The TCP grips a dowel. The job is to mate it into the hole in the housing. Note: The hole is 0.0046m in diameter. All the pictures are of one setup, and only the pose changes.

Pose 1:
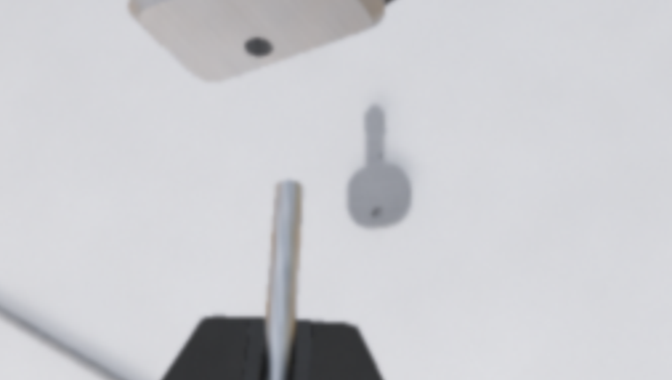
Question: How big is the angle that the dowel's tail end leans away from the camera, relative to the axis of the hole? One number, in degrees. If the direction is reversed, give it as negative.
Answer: -1
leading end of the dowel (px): [289, 188]
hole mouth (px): [258, 47]
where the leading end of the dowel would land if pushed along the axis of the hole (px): [298, 51]

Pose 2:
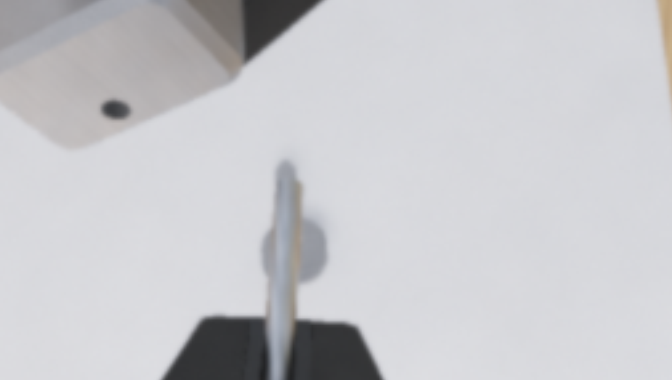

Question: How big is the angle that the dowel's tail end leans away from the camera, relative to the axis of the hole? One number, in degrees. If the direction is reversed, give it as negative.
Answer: 4
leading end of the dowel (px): [289, 186]
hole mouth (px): [116, 110]
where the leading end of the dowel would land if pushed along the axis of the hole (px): [286, 99]

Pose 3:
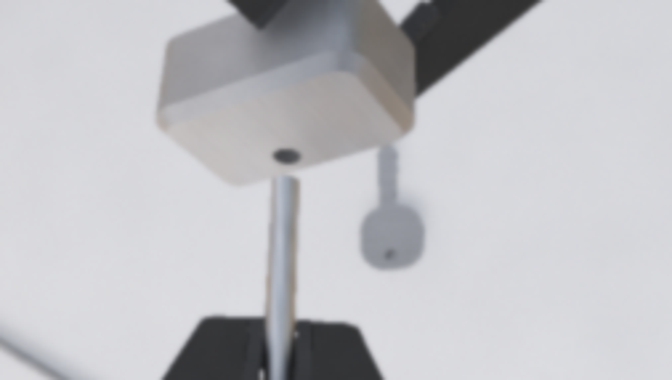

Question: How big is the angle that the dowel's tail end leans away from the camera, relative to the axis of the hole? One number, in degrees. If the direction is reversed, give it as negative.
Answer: 2
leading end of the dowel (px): [285, 182]
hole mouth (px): [286, 156]
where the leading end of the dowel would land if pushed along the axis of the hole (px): [289, 124]

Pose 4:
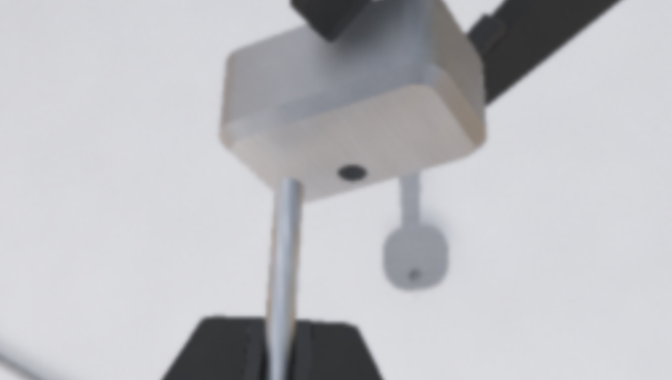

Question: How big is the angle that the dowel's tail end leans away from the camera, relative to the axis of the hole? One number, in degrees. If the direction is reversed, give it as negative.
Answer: 0
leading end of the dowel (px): [289, 186]
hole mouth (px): [352, 173]
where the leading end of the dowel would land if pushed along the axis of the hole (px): [290, 156]

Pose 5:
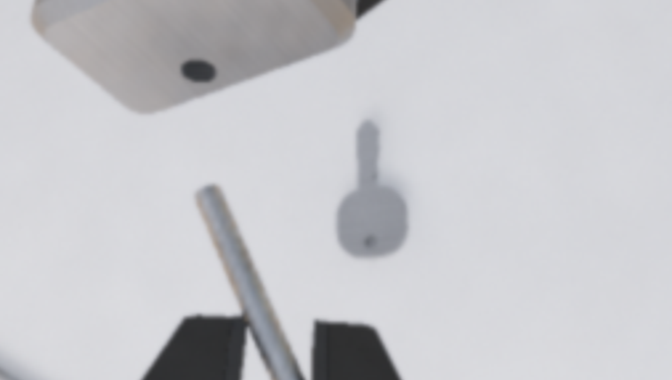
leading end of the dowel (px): [207, 193]
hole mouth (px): [198, 71]
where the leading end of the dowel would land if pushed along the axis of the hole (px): [210, 168]

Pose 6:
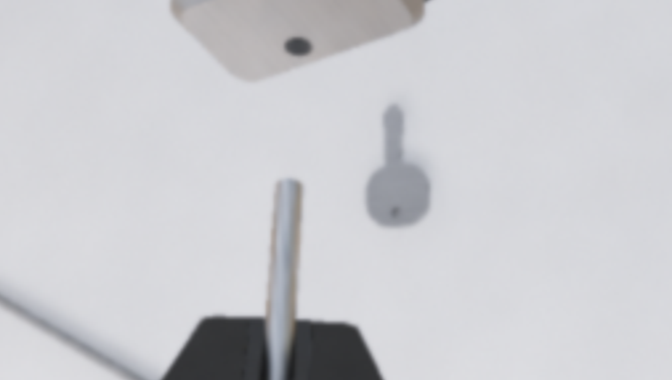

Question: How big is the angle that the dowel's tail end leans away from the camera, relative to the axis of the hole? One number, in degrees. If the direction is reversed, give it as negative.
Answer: 0
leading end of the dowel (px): [289, 186]
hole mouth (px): [298, 46]
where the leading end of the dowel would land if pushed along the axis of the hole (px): [298, 46]

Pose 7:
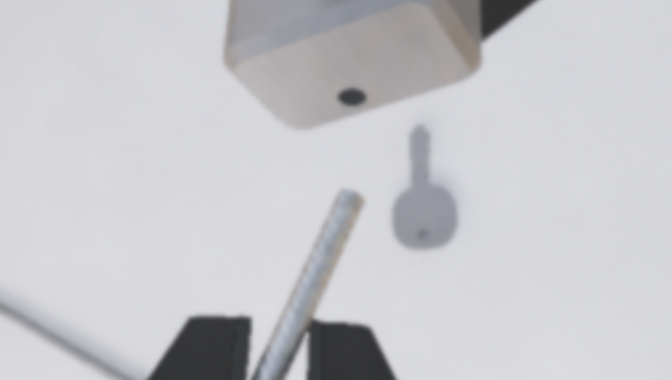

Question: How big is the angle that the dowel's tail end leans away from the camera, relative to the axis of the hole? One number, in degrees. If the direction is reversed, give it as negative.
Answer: -2
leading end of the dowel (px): [351, 198]
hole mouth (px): [351, 97]
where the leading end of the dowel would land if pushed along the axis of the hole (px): [354, 91]

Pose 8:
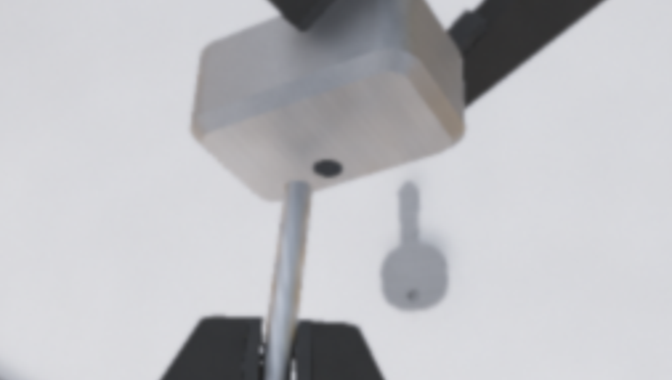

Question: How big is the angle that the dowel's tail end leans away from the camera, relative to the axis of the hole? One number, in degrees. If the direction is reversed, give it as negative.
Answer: 1
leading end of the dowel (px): [298, 188]
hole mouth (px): [327, 168]
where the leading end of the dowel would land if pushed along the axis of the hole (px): [300, 166]
